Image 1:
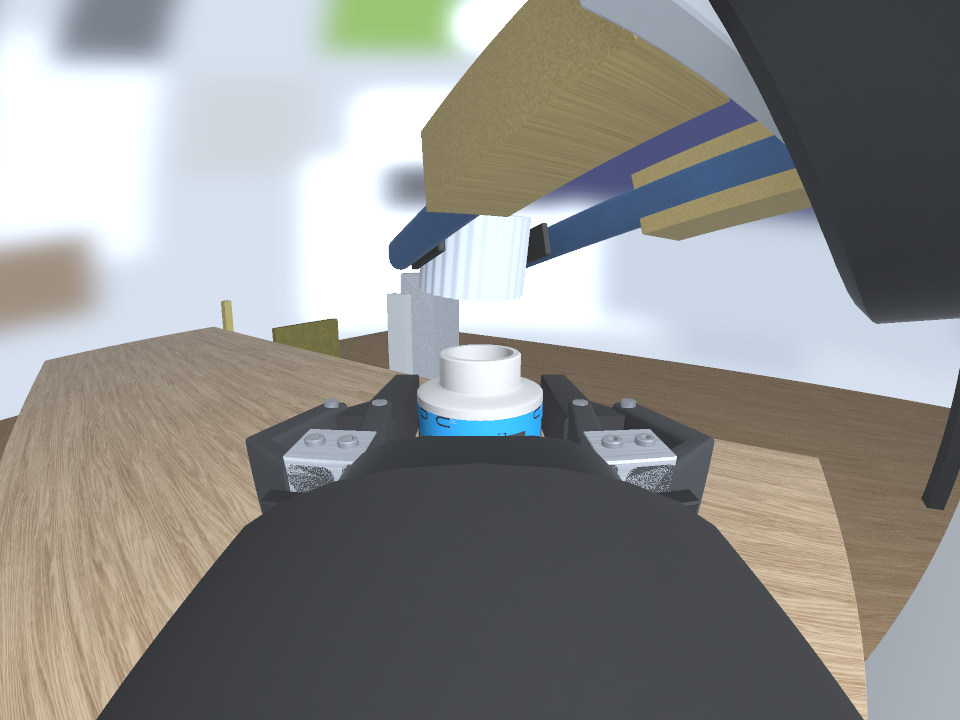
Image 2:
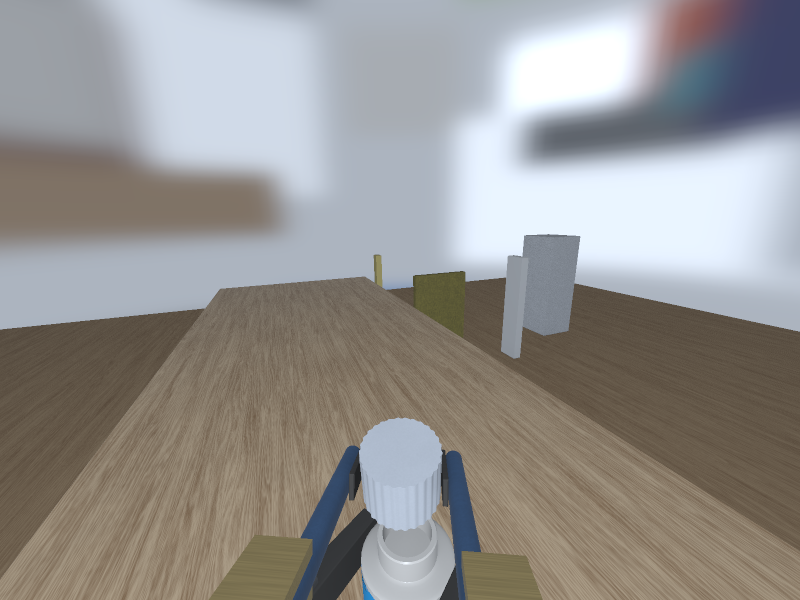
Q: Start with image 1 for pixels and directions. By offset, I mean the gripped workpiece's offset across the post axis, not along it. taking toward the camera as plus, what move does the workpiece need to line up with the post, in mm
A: +1.0 mm

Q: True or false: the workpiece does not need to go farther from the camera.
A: True

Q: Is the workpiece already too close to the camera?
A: No

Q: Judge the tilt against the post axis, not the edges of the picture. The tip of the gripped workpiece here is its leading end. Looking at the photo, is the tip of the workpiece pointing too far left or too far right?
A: It's pointing too far left.

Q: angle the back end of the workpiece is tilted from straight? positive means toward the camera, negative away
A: +8°

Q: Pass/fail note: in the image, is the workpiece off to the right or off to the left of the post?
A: Off to the left

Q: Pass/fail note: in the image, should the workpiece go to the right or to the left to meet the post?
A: To the right
